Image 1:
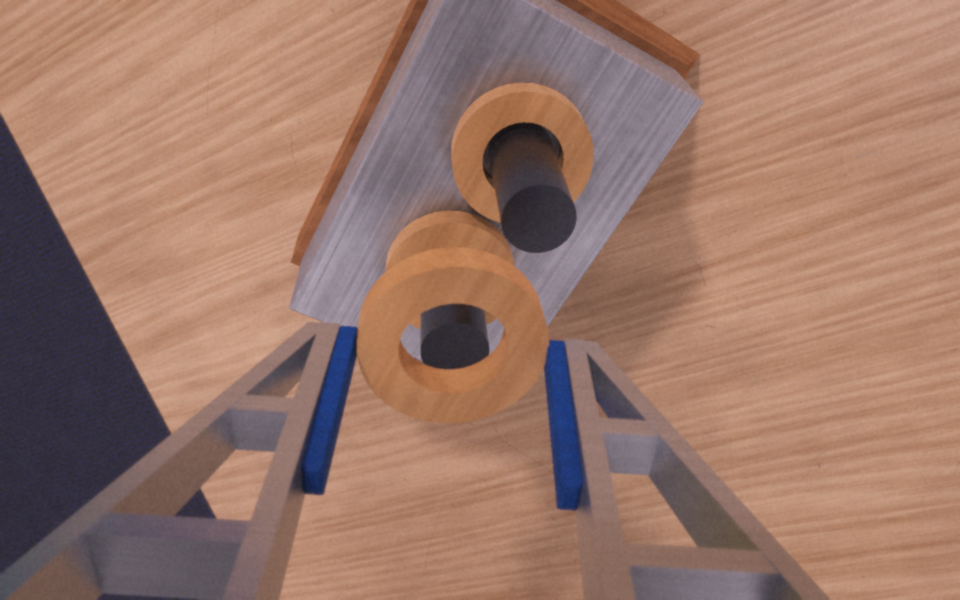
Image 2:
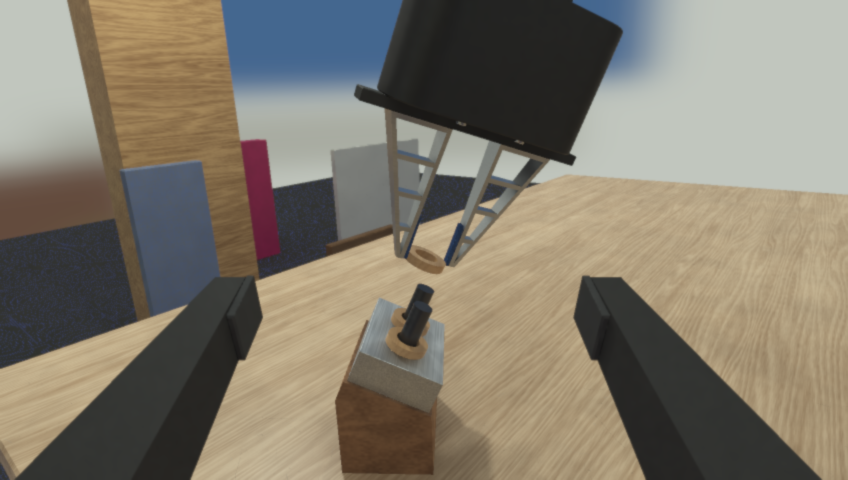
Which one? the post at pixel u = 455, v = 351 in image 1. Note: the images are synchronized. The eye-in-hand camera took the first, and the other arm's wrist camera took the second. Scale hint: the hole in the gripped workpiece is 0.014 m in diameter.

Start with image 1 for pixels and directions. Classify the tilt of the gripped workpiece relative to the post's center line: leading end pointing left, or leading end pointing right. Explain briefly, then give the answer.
Leading end at [451, 327]
10 mm back along its center line: [456, 373]
If it were straight, that would be at [454, 373]
The difference has a component of 2.5 px right
At about 8.24 px/mm, that's 2.5 / 8.24 = 0.3 mm
Its back end leans asin(0.3 / 10) = 2° that way, so its leading end points left
So: left

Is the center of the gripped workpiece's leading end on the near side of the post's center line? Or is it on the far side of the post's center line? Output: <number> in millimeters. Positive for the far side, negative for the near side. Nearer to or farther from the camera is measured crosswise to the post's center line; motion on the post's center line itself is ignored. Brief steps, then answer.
Image 1: leading end at [451, 327], post at [455, 351]
Image 2: leading end at [422, 263], post at [423, 306]
Let g be the gap along the axis, d the offset away from image 1's camera, and s the offset to the right in image 1
s ≈ -0.3 mm
In image 1 it looks -3.2 mm out along the axis: 0.59 g + 0.81 d = -3.2
In image 2 it looks 22.2 mm out along the axis: 0.92 g - 0.32 d + 0.24 s = 22.2
Solving: g = 18.2 mm, d = -17.2 mm
So: -17.2

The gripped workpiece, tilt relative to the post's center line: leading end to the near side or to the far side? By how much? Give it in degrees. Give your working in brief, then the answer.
Leading end at [451, 327]
10 mm back along its center line: [456, 373]
If it were straight, that would be at [454, 373]
The difference has a component of 0.4 px to the far side
At about 6.56 px/mm, that's 0.4 / 6.56 = 0.1 mm
Its back end leans asin(0.1 / 10) = 1° that way, so its leading end points to the near side
So: near side, 1°
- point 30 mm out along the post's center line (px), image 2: [444, 260]
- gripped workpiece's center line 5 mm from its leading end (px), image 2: [426, 255]
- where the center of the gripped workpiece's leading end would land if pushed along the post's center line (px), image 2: [410, 290]
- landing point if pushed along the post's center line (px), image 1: [447, 259]
